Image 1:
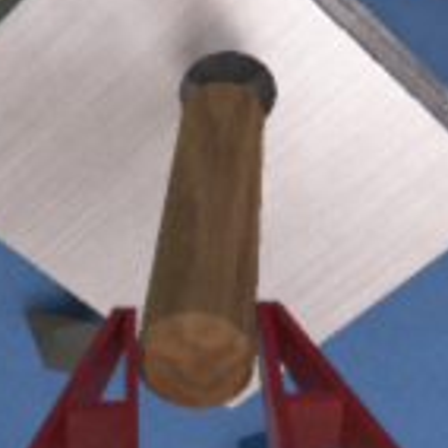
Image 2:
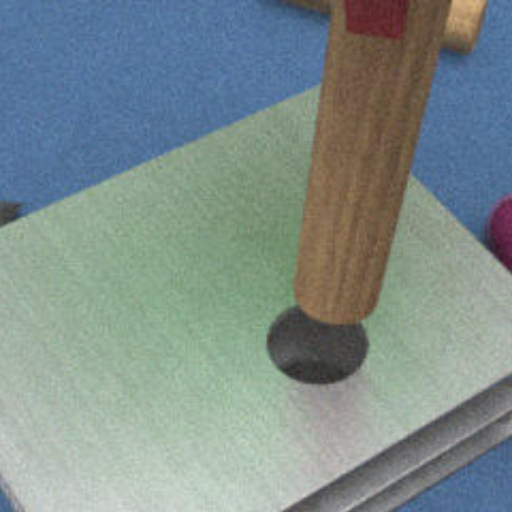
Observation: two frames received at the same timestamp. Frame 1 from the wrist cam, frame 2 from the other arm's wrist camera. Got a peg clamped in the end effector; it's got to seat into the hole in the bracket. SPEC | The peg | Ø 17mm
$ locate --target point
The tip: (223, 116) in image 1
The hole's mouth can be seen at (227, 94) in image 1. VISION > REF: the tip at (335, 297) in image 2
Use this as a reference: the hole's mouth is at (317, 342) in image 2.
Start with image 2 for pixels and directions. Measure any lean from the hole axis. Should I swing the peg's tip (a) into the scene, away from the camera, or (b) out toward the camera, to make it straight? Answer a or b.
a

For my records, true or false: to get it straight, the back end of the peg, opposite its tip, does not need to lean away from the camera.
True

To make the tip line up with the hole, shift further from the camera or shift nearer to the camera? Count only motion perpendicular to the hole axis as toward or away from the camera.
nearer

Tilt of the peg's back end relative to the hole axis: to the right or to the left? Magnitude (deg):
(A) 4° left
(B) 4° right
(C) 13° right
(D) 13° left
B

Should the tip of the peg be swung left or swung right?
It should be swung right.

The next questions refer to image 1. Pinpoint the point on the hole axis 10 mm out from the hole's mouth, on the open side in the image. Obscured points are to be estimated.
(230, 119)

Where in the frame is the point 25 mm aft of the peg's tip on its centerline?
(215, 182)

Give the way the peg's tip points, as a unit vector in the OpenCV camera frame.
[0.07, -0.38, 0.92]

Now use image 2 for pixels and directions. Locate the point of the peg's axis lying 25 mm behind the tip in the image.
(354, 194)

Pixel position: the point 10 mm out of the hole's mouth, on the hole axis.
(319, 311)

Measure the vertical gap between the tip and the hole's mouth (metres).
0.013

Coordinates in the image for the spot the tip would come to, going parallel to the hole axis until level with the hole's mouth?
(331, 337)

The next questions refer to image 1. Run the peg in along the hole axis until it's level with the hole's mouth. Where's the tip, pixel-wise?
(219, 84)
